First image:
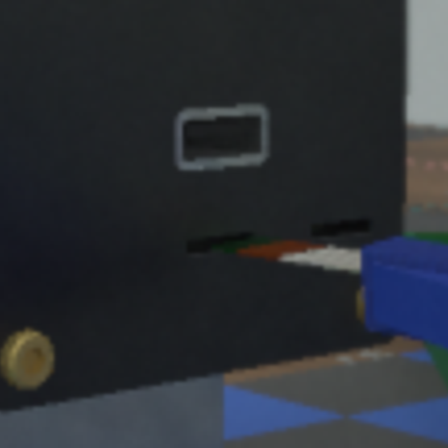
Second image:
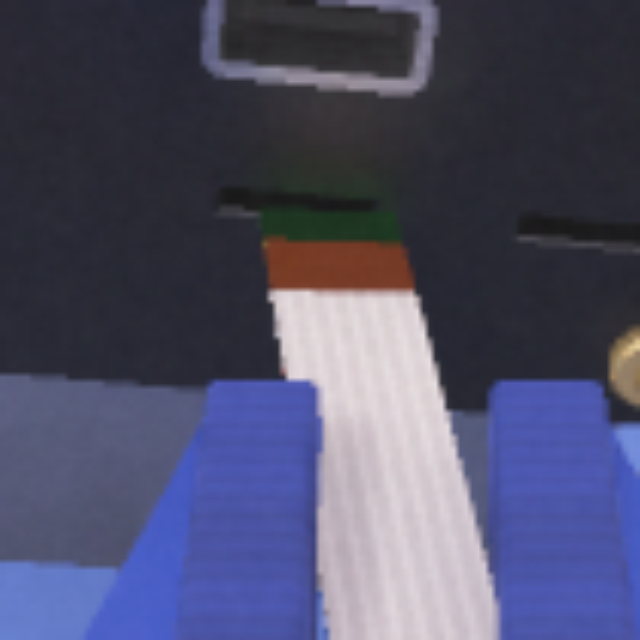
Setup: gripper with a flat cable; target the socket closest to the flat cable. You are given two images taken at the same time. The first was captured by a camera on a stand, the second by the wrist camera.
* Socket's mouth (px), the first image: x=221, y=244
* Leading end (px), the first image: x=236, y=243
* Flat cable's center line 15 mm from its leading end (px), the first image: x=340, y=258
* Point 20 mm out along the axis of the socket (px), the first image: x=350, y=266
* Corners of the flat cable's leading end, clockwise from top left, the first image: x=210, y=245, x=262, y=236, x=262, y=240, x=210, y=249
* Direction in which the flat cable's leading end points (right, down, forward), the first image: [-0.70, -0.08, 0.71]
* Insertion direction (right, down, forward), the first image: [-0.63, -0.08, 0.77]
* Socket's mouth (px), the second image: x=298, y=207
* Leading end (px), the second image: x=326, y=213
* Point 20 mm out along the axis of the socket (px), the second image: x=300, y=373
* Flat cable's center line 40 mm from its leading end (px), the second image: x=410, y=603
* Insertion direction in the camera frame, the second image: [-0.04, -0.56, 0.83]
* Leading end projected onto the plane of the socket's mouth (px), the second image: x=326, y=209
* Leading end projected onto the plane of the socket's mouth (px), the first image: x=233, y=242
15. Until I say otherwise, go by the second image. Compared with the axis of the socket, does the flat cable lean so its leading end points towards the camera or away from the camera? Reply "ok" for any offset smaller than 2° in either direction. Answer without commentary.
ok
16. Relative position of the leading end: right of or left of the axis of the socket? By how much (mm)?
Right, 1.9 mm
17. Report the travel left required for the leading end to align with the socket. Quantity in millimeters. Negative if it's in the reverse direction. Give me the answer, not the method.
1.9
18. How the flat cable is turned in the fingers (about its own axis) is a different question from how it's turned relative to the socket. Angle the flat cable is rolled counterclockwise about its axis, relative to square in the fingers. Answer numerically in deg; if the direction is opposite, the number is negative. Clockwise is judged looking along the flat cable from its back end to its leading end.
-7
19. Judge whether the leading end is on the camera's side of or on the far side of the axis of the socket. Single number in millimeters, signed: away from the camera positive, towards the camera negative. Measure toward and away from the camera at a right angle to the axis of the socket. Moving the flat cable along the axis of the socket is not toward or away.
0.2
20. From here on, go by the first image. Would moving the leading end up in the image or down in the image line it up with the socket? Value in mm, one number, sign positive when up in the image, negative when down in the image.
-0.4
